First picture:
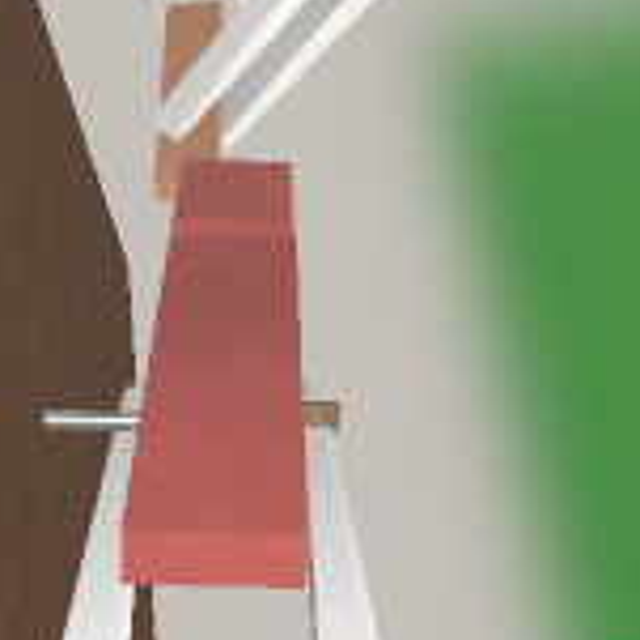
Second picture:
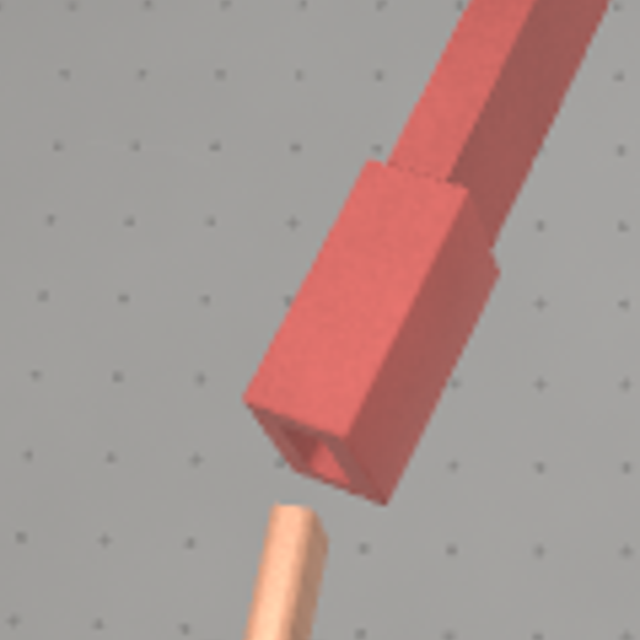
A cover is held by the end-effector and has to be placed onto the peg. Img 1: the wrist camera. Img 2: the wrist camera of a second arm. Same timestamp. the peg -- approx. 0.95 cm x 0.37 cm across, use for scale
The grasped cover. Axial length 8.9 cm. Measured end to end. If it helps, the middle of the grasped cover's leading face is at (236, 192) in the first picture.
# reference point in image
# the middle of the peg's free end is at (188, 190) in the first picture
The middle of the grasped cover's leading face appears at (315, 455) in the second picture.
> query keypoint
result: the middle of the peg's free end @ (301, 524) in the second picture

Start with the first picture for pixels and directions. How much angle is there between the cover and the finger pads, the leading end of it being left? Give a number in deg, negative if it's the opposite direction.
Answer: -2

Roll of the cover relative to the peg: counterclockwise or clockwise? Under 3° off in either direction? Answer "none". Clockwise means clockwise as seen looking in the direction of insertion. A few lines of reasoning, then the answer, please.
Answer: Across its leading end, its midline runs from (181, 191) to (291, 193)
Matched to the peg, that would run from (181, 197) to (291, 187)
So it's rolled about 7° clockwise
=> clockwise

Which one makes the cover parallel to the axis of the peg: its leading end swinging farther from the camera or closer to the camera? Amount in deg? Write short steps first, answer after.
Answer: If it were straight, the cover would be seen about 36° from end-on
It's seen about 20° from end-on
Its back end leans 36 - 20 = 16° closer to the camera, so its leading end points farther from the camera
=> closer, 16°

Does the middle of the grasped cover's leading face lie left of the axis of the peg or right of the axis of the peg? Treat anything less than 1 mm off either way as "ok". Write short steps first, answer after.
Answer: Leading end at (236, 192), peg at (188, 190)
Gap along the axis ≈ 3.7 mm
Pushed straight on, it lands at (236, 176)
Its miss has a component of 48.0 px right
Scale that way ≈ 7.2 px/mm
Offset = 48.0 / 7.2 = 6.7 mm
=> right

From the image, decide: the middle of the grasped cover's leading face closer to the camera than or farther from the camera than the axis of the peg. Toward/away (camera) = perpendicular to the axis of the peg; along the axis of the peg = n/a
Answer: closer

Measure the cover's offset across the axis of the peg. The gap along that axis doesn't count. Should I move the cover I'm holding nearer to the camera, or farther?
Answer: I should move it farther.

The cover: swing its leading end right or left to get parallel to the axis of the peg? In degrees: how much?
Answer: left, 2°

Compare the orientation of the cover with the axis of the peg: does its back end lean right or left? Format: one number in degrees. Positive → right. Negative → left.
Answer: -2
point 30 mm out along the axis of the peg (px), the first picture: (183, 331)
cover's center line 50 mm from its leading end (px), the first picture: (226, 355)
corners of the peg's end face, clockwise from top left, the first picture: (152, 182), (220, 176), (223, 197), (156, 204)
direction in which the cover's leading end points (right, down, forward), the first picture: [0.04, -0.24, 0.97]
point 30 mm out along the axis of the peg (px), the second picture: (366, 200)
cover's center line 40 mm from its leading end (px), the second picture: (519, 50)
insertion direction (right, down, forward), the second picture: [-0.20, 0.87, -0.45]
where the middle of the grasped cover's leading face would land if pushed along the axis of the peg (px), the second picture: (306, 499)
